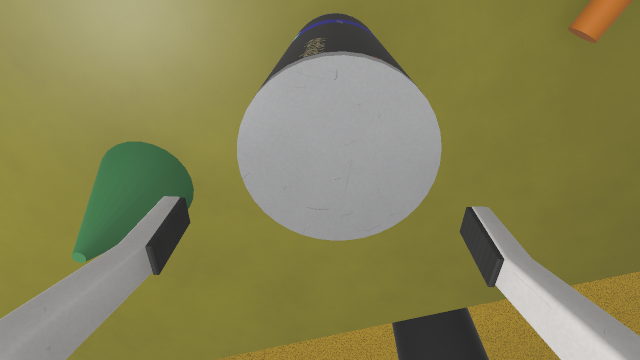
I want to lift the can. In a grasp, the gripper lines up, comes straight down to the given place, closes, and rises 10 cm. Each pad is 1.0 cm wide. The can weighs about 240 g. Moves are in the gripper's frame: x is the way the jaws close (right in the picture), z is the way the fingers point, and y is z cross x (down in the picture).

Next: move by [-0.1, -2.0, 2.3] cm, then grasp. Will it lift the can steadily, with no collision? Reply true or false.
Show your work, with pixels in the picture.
Open fingertips: [201, 123] and [451, 131]
Their height above the table: 10.3 cm
Way in: clear.
The fingers overlap it by 3.1 cm from their tips.
Width at the pads: 5.2 cm
Once gripped, the pads press on it head-on.
Weight: about 240 g
Center of mass: [335, 92], 0.2 cm horizontally from the middle of where it's gripped
The pads can hold that.
Answer: true

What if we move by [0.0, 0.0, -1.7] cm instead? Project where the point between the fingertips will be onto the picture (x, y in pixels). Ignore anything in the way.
[323, 249]

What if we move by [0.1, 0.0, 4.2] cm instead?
[329, 157]

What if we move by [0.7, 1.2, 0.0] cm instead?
[345, 244]

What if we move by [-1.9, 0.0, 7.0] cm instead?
[289, 130]
